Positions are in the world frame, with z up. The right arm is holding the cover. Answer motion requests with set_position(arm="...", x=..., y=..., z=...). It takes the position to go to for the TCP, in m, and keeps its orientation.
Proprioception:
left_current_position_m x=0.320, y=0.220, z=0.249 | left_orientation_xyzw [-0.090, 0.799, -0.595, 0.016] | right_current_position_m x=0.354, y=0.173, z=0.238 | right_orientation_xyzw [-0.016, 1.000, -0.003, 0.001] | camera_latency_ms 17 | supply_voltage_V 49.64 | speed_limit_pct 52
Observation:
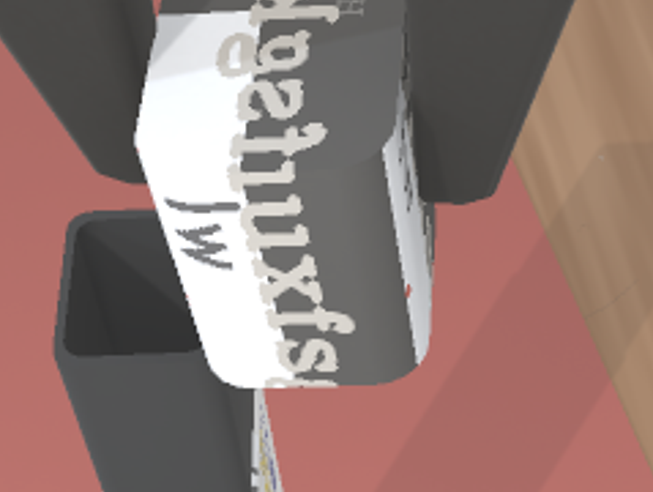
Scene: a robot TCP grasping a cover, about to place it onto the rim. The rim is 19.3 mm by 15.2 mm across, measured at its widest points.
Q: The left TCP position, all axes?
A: x=0.320, y=0.220, z=0.249
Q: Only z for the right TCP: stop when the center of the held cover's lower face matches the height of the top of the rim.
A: set_position(arm="right", x=0.354, y=0.173, z=0.237)
